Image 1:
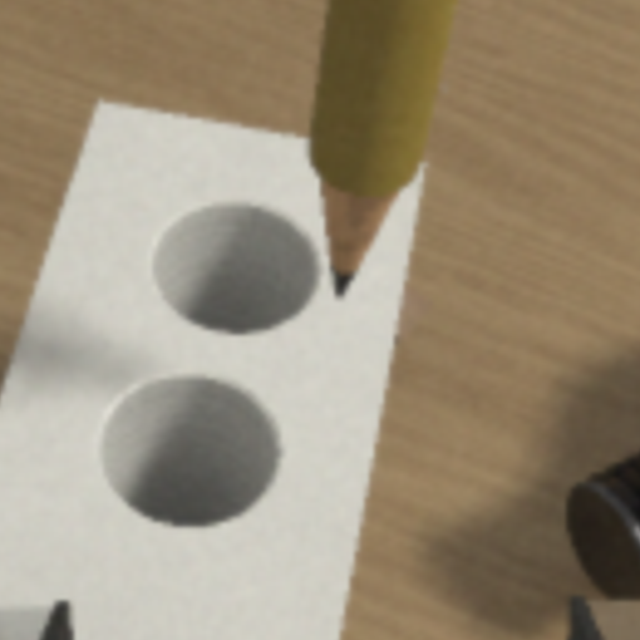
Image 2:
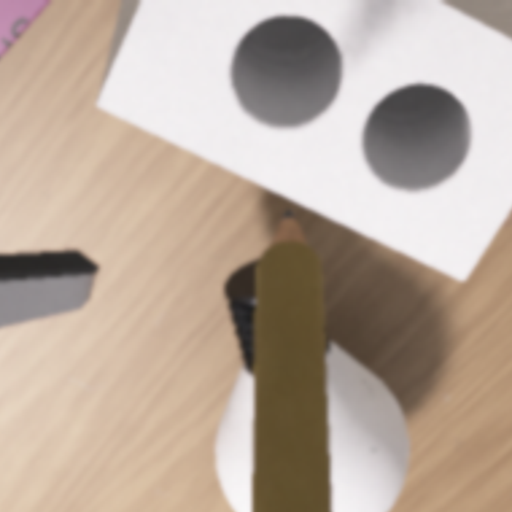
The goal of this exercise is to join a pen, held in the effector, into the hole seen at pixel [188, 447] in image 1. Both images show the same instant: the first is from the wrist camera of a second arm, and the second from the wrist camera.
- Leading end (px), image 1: (339, 293)
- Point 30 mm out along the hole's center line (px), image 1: (202, 241)
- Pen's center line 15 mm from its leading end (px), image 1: (360, 176)
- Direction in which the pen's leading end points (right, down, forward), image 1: [-0.06, 0.48, 0.88]
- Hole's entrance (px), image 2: (287, 73)
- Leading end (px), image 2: (288, 212)
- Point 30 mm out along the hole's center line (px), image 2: (287, 158)
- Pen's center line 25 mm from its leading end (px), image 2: (289, 298)
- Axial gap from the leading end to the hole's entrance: 19.2 mm
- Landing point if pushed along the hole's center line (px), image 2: (288, 156)
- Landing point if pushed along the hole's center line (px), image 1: (316, 417)
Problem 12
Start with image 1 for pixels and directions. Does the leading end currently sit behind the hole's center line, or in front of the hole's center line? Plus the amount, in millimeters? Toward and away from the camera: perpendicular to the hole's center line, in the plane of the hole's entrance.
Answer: Behind, 4.9 mm
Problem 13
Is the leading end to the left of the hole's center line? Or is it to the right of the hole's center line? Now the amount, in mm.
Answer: Right, 11.3 mm
